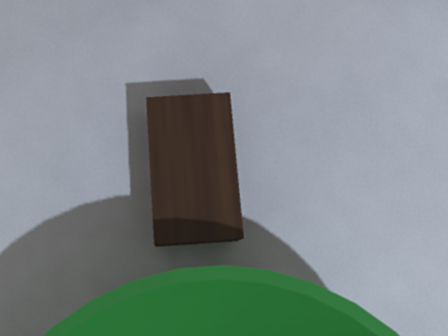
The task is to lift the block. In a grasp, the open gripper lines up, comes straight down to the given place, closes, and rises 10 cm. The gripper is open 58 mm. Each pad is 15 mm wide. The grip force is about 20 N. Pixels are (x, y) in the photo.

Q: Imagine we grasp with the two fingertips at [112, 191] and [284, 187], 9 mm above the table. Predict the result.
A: It's held firmly, and lifts cleanly.
